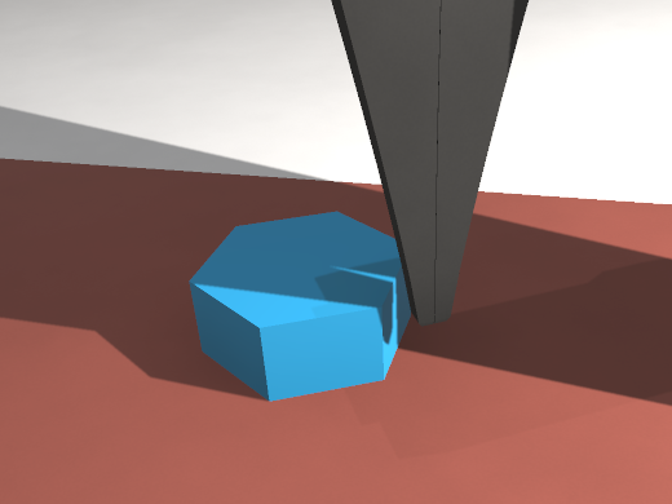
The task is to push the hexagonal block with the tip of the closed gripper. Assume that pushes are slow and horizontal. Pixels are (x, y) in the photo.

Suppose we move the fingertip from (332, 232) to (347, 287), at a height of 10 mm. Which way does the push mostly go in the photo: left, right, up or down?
down

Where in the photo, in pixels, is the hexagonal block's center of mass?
(305, 298)

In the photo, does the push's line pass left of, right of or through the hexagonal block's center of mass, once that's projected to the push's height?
Right of it

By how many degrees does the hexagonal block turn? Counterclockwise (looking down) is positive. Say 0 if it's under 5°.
-12
